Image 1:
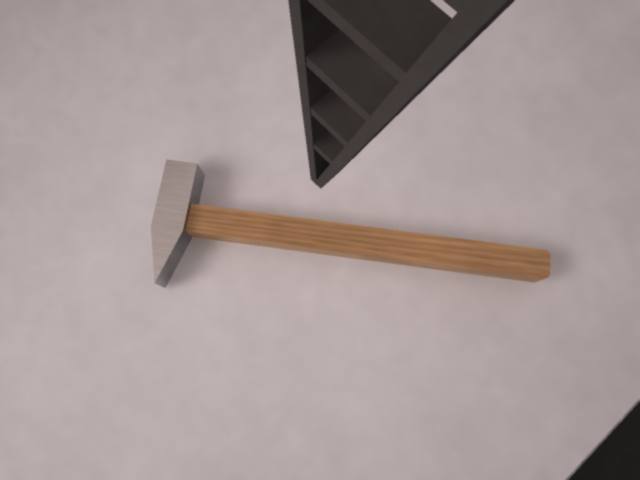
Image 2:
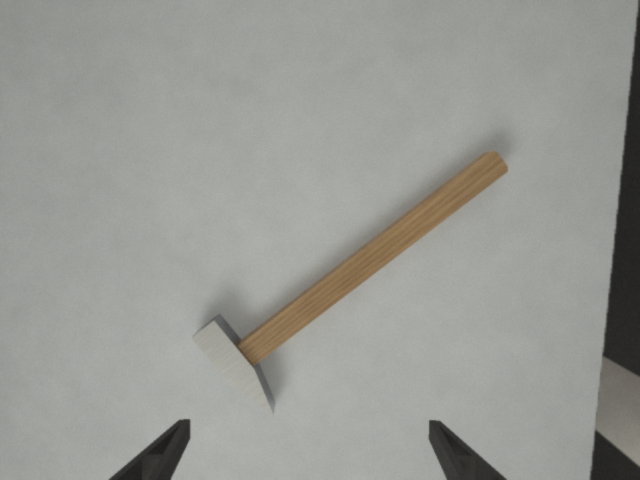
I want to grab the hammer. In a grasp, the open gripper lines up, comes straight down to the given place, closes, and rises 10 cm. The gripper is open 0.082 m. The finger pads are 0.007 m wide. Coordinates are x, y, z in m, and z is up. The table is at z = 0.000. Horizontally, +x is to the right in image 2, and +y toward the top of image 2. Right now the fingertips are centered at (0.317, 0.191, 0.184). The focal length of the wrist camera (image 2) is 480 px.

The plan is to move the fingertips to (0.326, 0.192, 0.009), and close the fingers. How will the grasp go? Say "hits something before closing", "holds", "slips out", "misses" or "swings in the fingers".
swings in the fingers

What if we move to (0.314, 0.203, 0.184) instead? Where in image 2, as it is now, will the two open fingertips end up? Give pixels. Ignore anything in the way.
(180, 395) and (421, 397)

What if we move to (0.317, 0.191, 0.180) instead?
(193, 422) and (425, 423)

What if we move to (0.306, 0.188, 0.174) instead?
(169, 423) and (393, 424)
